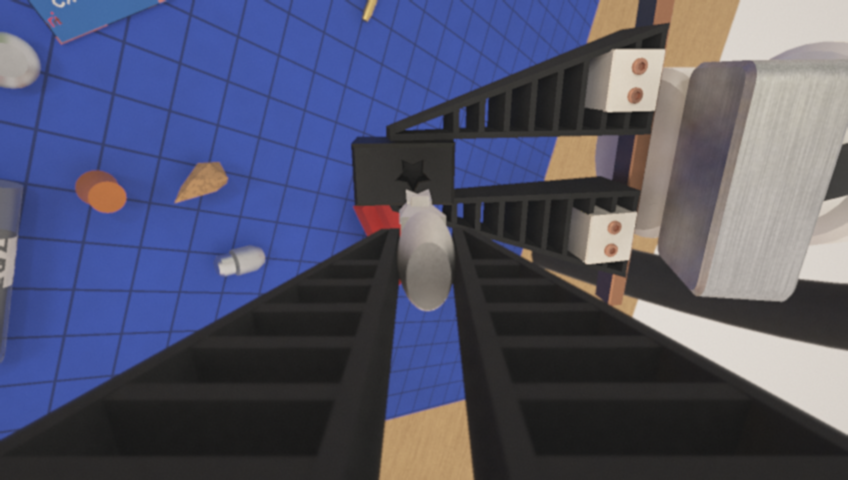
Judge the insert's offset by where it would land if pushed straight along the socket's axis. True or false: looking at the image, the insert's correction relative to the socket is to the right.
False
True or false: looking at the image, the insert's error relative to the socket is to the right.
True
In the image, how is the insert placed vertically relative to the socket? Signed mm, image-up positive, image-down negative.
-2.7 mm
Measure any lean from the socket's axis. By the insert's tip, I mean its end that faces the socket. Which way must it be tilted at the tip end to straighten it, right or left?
right
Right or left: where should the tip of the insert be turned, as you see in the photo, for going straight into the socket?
right
